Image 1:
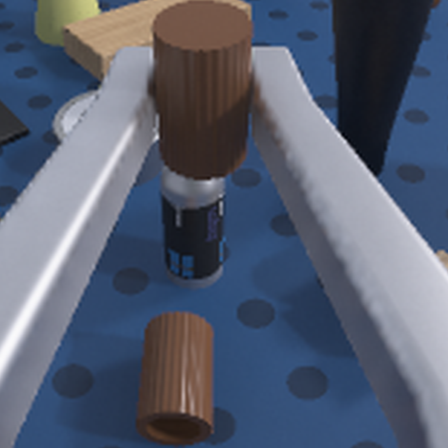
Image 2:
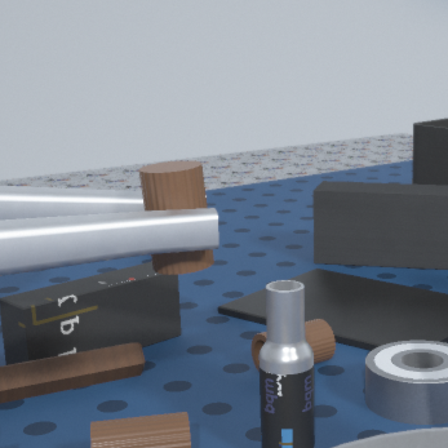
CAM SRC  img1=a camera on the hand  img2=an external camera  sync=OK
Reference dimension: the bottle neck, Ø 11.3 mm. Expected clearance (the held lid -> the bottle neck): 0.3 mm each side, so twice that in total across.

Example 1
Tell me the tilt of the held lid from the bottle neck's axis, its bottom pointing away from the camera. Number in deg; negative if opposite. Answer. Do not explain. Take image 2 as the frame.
+1
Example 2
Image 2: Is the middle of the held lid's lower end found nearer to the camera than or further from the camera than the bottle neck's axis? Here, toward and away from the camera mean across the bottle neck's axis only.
nearer
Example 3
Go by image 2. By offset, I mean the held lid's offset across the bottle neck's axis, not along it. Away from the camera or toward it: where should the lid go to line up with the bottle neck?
Away from it
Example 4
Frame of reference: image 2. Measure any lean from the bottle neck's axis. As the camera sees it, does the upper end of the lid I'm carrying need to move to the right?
Yes
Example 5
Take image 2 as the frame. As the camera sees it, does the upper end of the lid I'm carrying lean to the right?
No
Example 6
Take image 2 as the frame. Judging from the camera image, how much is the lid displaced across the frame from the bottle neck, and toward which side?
28 mm toward the left
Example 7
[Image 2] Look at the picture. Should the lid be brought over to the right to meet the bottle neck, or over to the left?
right
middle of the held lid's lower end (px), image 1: (203, 150)
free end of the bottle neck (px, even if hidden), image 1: (190, 106)
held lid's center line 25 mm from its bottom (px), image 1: (202, 37)
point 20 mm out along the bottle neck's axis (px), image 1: (189, 30)
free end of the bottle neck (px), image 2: (285, 285)
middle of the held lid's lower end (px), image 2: (183, 265)
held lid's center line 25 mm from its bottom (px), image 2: (171, 176)
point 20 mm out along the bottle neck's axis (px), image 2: (283, 218)
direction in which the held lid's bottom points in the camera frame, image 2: [0.06, 0.95, 0.31]
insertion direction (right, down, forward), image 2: [-0.01, 0.96, 0.29]
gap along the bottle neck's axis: 9 mm
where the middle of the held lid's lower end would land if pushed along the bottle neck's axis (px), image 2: (185, 296)
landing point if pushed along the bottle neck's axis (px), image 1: (203, 186)
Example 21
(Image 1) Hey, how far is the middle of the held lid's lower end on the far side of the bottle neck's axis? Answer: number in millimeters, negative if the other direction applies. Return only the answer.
-29
